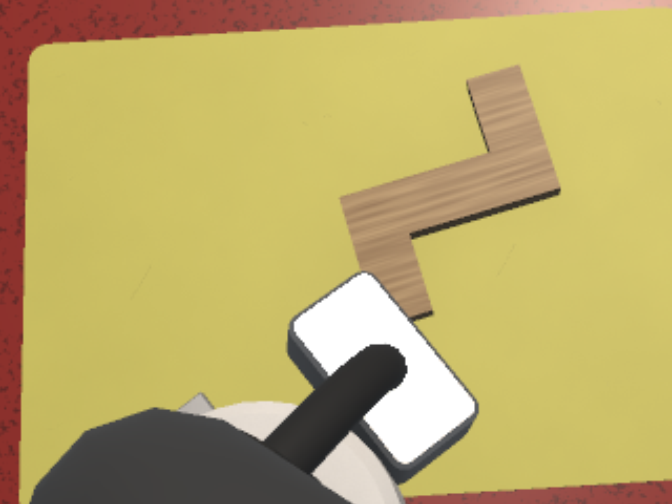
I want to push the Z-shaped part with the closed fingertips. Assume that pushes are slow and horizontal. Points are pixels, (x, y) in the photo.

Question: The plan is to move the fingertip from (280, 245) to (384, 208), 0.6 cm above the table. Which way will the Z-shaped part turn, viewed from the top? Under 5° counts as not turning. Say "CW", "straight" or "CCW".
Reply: straight
